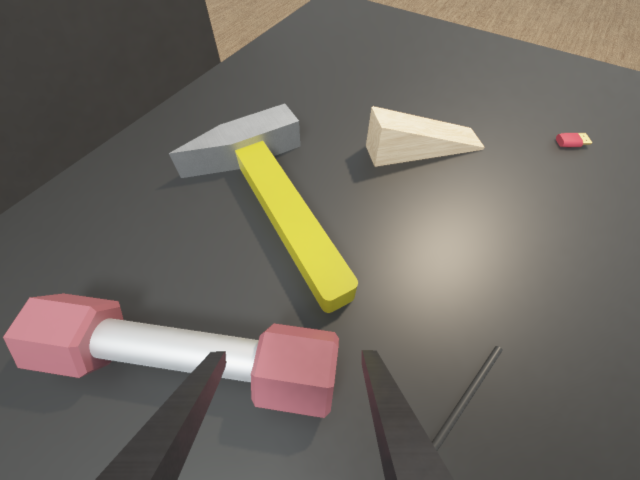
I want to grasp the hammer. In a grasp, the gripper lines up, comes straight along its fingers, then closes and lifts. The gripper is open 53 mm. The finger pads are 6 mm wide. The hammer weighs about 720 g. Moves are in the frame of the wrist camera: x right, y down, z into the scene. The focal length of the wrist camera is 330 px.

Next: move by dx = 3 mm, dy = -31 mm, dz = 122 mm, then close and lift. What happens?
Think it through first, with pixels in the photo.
Open fingertips: (275, 259) and (344, 259)
Their height above the table: 9 mm
Way in: a finger hits the hammer at (351, 270).
Answer: A finger hits the hammer on the way in.

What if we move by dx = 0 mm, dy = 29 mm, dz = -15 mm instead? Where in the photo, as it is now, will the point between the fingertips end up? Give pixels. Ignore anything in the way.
(290, 456)

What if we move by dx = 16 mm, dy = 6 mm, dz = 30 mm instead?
(331, 347)

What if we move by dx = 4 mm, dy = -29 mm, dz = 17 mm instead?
(305, 278)

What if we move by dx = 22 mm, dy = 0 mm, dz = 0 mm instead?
(350, 356)

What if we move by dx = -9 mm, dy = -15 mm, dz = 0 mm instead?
(271, 317)

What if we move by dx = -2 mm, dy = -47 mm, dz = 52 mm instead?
(297, 237)

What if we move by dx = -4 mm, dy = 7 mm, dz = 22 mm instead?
(289, 354)

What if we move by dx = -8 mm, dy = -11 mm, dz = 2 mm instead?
(273, 328)
